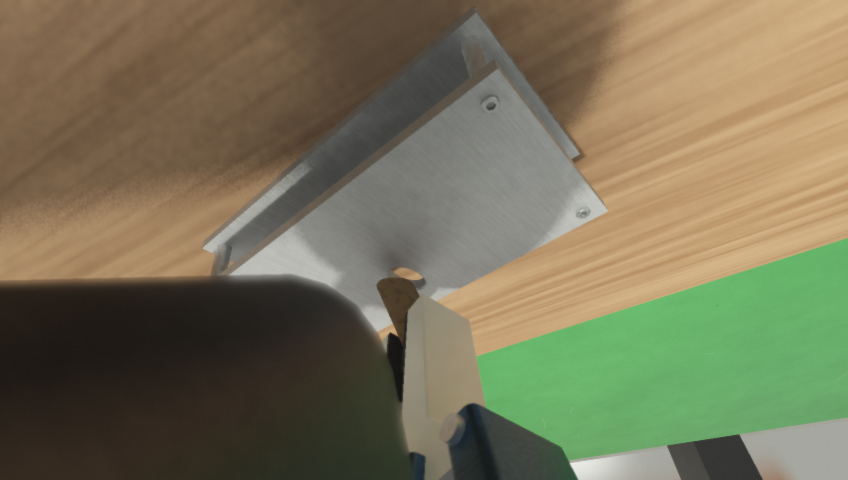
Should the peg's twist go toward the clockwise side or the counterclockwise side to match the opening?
clockwise

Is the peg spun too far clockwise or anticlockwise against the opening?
anticlockwise

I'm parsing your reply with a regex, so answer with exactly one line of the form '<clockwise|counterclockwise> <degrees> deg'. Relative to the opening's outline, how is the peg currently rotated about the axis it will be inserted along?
counterclockwise 10 deg

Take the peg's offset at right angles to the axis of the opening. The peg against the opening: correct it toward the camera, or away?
away

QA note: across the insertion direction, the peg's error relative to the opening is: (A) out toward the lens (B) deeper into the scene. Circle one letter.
A

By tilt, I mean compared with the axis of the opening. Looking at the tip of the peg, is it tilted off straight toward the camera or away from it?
Away

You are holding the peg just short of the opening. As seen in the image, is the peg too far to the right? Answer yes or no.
No

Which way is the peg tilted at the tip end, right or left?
Left
